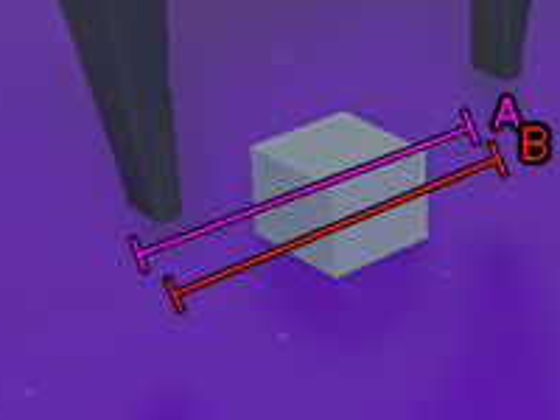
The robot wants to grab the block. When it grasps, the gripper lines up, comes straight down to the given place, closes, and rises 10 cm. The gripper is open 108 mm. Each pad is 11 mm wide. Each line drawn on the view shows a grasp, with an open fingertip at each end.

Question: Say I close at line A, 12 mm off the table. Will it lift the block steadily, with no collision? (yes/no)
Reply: yes
